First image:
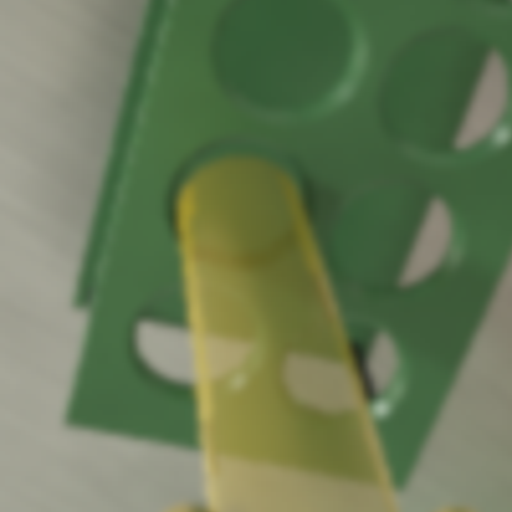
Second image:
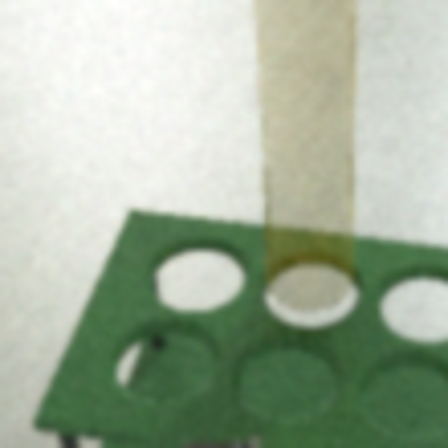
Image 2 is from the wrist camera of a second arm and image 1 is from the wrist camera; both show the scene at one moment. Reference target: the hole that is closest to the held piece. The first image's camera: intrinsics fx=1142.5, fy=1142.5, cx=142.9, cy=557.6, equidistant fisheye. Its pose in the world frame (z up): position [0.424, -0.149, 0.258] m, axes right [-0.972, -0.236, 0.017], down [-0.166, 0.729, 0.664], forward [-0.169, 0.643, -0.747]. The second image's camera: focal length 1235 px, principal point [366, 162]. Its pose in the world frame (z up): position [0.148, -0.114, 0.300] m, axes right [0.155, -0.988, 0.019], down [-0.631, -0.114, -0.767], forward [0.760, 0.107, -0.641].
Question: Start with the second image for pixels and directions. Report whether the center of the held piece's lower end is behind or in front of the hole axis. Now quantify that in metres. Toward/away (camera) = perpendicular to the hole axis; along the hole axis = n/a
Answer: 0.0004 m behind
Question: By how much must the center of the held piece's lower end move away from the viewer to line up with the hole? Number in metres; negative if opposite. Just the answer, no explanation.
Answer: -0.0004
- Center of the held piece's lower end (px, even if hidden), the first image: [239, 209]
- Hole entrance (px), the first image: [240, 205]
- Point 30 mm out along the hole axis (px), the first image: [256, 276]
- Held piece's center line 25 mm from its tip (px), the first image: [252, 268]
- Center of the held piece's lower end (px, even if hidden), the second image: [310, 282]
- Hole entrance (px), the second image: [311, 286]
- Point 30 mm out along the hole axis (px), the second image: [310, 205]
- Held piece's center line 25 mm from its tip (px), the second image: [309, 215]
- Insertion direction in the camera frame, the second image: [-0.02, 0.77, 0.64]
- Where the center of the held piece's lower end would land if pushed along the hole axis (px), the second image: [310, 286]
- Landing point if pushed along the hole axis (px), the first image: [238, 206]
